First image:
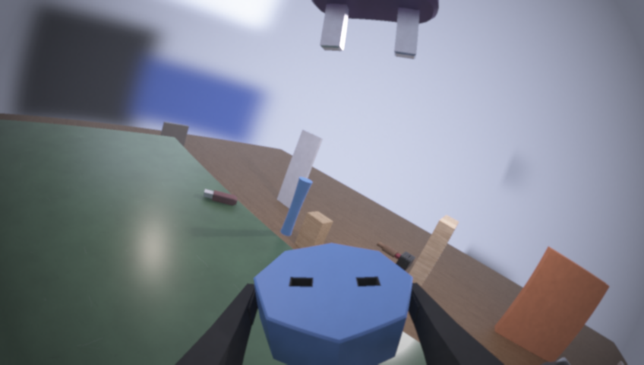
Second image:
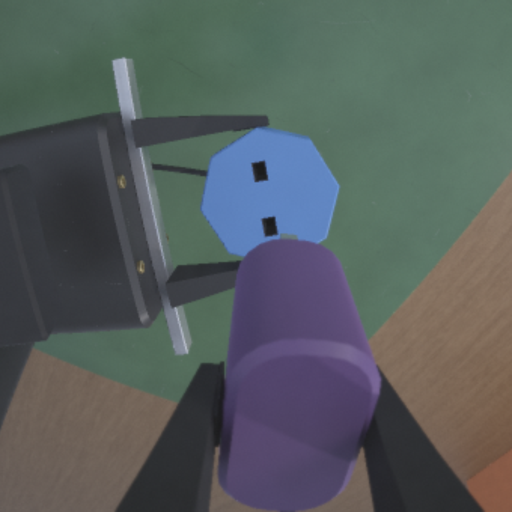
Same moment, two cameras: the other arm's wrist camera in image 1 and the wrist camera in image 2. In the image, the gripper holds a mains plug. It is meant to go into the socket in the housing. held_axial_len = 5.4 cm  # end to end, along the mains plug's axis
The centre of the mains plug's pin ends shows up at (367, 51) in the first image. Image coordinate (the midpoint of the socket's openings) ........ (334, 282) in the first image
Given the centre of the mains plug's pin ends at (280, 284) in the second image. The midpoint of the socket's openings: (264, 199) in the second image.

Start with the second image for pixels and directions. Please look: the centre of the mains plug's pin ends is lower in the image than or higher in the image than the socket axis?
Lower
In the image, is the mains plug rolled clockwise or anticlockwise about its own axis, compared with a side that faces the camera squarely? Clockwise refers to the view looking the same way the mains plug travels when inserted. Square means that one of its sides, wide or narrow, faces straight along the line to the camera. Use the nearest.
Clockwise
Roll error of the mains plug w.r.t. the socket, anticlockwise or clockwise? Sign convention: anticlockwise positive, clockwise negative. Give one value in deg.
-17
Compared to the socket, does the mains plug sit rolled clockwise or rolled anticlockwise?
Clockwise
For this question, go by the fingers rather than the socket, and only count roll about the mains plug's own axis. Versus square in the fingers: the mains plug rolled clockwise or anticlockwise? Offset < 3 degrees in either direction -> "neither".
Clockwise
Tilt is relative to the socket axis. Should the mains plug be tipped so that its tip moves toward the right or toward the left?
Its tip should move toward the right.
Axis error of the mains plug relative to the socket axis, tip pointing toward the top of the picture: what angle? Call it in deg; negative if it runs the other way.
7
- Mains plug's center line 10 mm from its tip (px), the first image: (371, 22)
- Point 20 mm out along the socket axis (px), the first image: (337, 227)
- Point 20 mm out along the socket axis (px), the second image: (262, 210)
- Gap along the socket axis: 71.4 mm
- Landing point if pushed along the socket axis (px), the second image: (281, 217)
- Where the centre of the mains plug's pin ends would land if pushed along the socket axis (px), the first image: (358, 273)
